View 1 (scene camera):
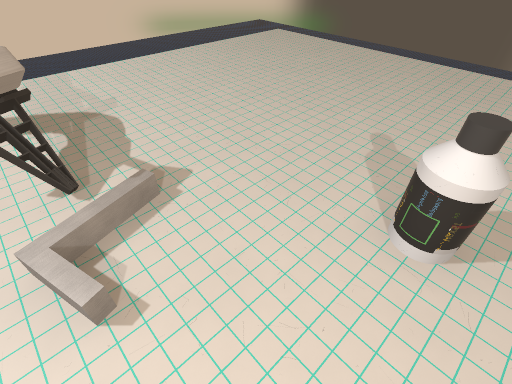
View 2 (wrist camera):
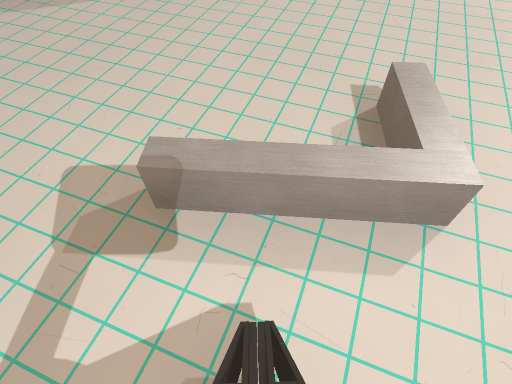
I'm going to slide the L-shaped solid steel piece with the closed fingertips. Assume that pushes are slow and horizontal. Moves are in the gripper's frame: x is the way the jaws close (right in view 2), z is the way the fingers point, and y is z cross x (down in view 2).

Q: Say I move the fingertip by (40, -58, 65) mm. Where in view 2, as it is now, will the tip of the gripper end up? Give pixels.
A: (332, 149)

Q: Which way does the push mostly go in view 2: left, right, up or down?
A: up

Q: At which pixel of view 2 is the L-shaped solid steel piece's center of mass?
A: (342, 160)

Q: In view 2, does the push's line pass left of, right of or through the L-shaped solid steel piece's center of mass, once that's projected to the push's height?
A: Left of it

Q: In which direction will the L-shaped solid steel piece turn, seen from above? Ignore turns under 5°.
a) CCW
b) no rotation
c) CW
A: c

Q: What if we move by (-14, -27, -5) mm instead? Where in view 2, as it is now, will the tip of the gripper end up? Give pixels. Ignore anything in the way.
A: (208, 268)

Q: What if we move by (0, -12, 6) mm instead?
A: (256, 294)
